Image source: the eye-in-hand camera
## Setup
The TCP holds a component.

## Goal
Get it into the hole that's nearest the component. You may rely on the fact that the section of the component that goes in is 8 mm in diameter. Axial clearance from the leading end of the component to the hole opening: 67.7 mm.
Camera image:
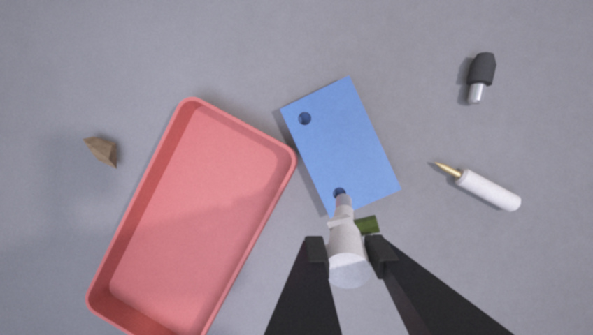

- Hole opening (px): (339, 193)
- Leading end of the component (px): (343, 199)
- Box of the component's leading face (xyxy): [336, 193, 350, 204]
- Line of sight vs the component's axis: 31°
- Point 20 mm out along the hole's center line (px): (341, 197)
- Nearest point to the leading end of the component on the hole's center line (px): (348, 211)
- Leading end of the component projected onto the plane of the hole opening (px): (336, 185)
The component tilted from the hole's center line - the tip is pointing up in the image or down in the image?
Up
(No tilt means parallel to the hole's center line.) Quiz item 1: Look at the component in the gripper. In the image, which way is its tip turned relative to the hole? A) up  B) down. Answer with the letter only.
A
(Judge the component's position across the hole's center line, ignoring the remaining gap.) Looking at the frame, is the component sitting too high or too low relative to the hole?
Too high
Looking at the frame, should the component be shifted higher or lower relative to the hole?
Lower
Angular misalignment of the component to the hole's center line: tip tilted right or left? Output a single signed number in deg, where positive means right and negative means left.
+2
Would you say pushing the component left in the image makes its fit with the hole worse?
Yes
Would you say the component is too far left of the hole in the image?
Yes
